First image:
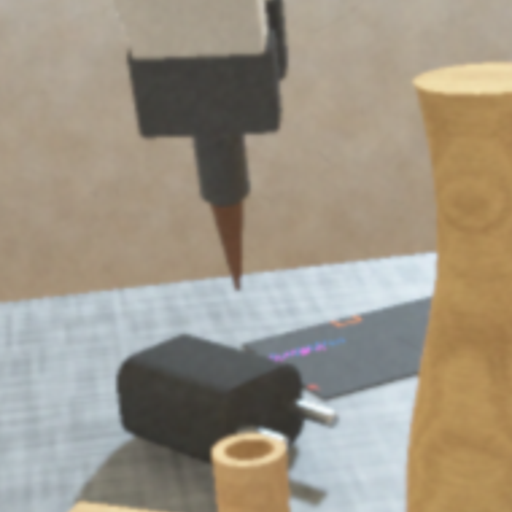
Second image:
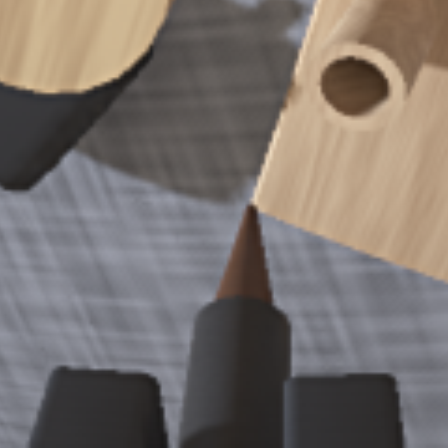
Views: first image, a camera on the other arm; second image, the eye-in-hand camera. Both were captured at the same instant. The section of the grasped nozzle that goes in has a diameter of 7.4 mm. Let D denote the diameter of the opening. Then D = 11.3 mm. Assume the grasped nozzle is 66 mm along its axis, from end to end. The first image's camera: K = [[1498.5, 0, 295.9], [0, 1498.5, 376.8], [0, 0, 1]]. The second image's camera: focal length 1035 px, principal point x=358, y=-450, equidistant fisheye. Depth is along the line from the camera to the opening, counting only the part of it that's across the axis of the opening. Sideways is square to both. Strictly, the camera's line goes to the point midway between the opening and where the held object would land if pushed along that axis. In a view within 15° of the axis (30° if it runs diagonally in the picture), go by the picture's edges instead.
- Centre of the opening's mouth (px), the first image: x=249, y=449
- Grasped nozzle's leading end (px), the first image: x=238, y=288
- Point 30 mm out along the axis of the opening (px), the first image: x=238, y=322
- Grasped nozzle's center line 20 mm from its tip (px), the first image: x=228, y=210
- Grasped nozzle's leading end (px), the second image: x=251, y=208
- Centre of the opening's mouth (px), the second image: x=354, y=88
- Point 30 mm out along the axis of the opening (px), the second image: x=294, y=188
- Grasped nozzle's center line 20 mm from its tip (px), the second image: x=244, y=303
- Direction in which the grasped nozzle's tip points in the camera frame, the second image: [-0.05, 0.03, 1.00]
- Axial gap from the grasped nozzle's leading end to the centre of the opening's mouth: 36.2 mm
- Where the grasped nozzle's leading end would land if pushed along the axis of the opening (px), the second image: x=332, y=85
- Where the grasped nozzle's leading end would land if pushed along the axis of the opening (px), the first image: x=251, y=442

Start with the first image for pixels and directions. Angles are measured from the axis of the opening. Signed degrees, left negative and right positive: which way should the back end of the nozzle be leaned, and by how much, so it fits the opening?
+2°

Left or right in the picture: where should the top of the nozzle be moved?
Right

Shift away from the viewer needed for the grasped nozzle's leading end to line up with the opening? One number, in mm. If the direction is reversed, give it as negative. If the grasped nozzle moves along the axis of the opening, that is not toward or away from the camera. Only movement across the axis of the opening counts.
-3.6

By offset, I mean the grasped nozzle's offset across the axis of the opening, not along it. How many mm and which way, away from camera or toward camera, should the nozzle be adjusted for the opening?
3.6 mm toward the camera.

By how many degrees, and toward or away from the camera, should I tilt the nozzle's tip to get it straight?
18 degrees, toward the camera.

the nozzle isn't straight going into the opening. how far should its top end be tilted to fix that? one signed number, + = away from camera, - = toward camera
+18°

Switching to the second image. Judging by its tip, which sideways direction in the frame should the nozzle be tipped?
Right
